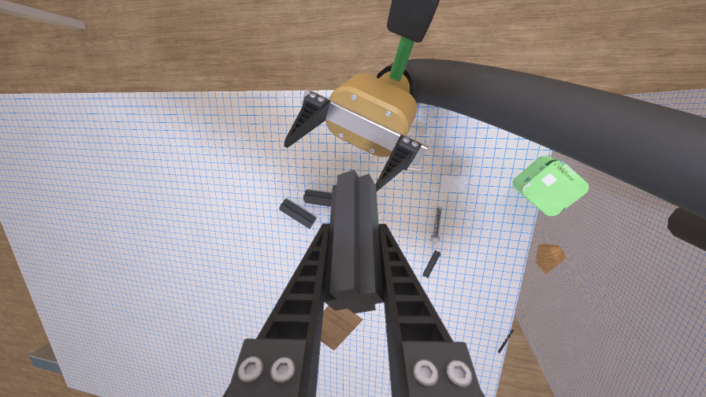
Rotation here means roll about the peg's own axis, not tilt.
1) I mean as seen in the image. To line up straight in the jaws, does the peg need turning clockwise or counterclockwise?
clockwise
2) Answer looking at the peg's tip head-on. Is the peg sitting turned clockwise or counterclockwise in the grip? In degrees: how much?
clockwise, 24 degrees
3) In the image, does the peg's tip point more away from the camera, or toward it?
away
